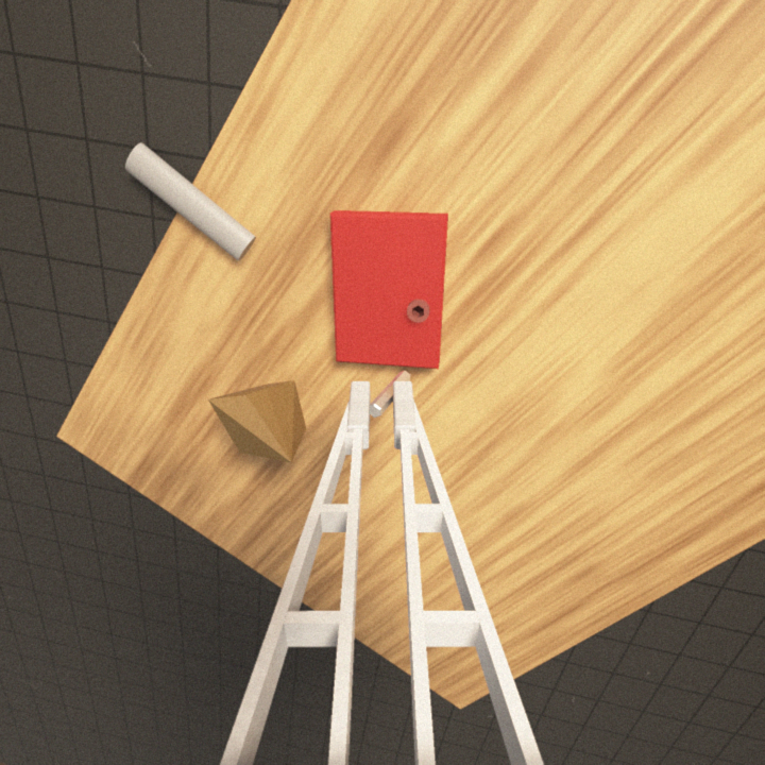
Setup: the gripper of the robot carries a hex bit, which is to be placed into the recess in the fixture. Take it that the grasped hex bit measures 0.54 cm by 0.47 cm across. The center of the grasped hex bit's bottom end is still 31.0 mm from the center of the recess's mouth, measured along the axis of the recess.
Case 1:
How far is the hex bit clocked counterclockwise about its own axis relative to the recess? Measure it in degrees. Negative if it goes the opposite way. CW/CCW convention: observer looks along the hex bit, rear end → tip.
0
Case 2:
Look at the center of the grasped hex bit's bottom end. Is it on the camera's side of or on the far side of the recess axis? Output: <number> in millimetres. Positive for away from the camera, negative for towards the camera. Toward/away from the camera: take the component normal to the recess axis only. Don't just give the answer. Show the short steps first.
Tip at [405, 376], recess at [418, 311]
Gap along the axis ≈ 31.0 mm
Pushed straight in, it lands at [413, 346]
Its miss has a component of 34.8 px away from the camera
Scale that way ≈ 2.15 px/mm
Offset = 34.8 / 2.15 = 16.2 mm
So: +16.2
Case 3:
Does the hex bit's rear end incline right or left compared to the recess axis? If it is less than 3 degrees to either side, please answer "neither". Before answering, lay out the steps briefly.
Tip at [405, 376]
30 mm back along its center line: [374, 410]
If it were straight, that would be at [394, 414]
The difference has a component of 19.7 px left
At about 2.94 px/mm, that's 19.7 / 2.94 = 6.7 mm
Its rear end leans asin(6.7 / 30) = 13° that way, so its tip points right
So: Left
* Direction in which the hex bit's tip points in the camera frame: [0.38, -0.40, 0.83]
